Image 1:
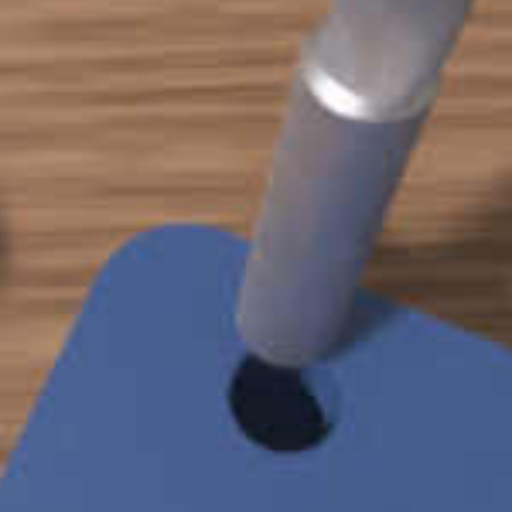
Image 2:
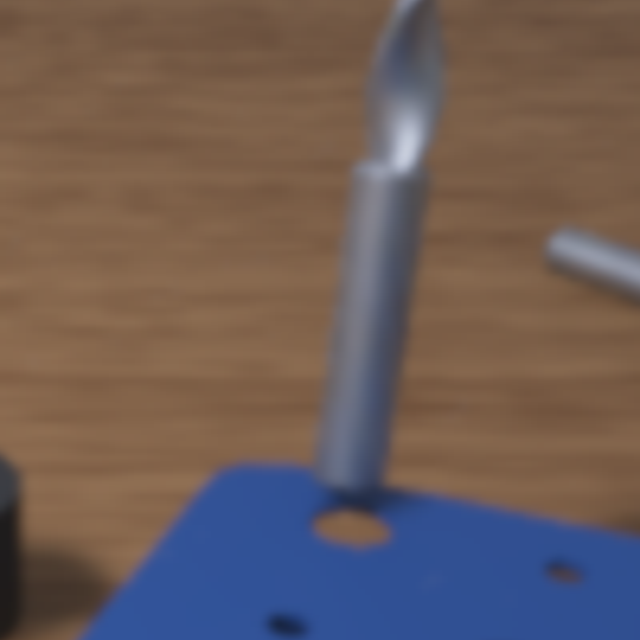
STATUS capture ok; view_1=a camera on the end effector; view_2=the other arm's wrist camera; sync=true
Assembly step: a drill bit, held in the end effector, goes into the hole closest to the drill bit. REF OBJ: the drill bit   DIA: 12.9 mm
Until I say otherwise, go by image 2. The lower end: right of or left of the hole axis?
left
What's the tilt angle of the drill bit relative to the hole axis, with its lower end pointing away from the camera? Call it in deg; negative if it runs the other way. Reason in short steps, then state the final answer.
If it were straight, the drill bit would be seen about 62° from end-on
It's seen about 73° from end-on
Its rear end leans 73 - 62 = 11° farther from the camera, so its lower end points closer to the camera
Answer: -11
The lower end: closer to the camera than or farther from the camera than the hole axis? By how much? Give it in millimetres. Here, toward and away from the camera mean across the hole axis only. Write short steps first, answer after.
Image 2: lower end at (347, 484), hole at (352, 524)
Image 1: lower end at (285, 324), hole at (287, 396)
Let g be the gap along the axis, d the offset away from image 2's camera, and s the offset to the right in image 2
s ≈ -1.9 mm
In image 2 it looks 6.9 mm out along the axis: 0.88 g + 0.48 d = 6.9
In image 1 it looks 7.9 mm out along the axis: 0.24 g + 0.93 d + 0.26 s = 7.9
Solving: g = 3.4 mm, d = 8.1 mm
Answer: farther, 8.1 mm
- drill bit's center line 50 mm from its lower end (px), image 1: (362, 90)
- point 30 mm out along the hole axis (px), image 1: (317, 334)
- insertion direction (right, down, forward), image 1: [0.00, 0.35, 0.94]
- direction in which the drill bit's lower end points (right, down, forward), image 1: [-0.05, 0.51, 0.86]
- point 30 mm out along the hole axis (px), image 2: (374, 366)
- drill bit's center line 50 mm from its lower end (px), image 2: (388, 198)
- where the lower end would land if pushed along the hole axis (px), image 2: (344, 501)
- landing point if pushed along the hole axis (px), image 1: (282, 331)
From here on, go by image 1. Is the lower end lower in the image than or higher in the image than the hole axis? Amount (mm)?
higher, 8.3 mm
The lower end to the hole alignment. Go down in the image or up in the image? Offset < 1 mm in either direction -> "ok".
down
